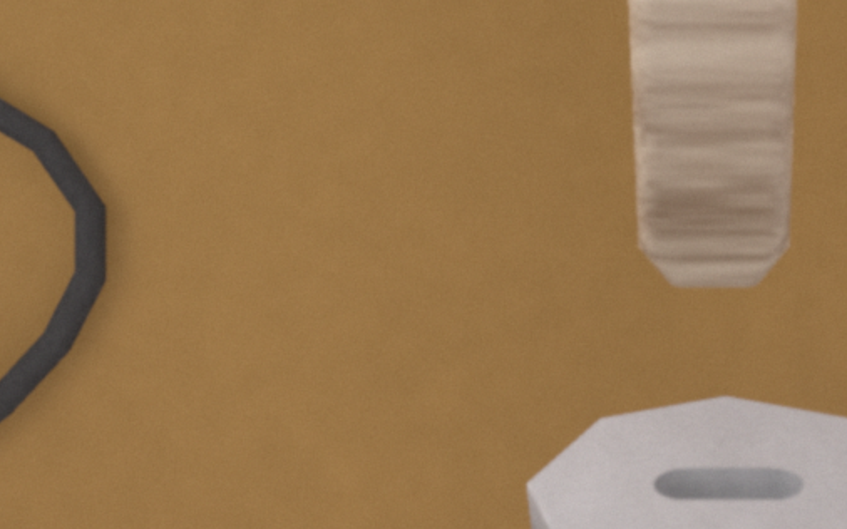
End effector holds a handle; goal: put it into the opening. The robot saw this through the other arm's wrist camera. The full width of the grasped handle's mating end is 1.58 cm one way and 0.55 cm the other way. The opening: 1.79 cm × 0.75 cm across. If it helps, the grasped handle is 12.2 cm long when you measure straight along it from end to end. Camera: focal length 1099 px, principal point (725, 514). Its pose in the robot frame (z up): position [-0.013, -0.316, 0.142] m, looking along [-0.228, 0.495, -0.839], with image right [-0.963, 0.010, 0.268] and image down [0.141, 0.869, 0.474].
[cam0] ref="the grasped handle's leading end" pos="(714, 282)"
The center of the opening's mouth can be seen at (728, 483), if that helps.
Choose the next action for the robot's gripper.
Shift the handle 1.6 mm to the right. Then slide it straight in.

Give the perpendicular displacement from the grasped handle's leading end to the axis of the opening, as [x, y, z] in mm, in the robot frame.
[-1.7, 0.0, -0.2]

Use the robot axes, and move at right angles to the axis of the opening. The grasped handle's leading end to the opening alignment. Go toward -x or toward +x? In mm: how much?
-x, 1.7 mm

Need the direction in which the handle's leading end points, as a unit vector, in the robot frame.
[0.01, 1.00, -0.01]
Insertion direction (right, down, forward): [0.00, 0.85, 0.53]
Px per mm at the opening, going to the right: 8.4
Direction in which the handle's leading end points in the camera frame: [0.00, 0.87, 0.50]
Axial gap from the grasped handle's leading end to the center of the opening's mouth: 25.2 mm
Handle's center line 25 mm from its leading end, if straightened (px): (712, 27)
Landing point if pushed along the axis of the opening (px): (715, 486)
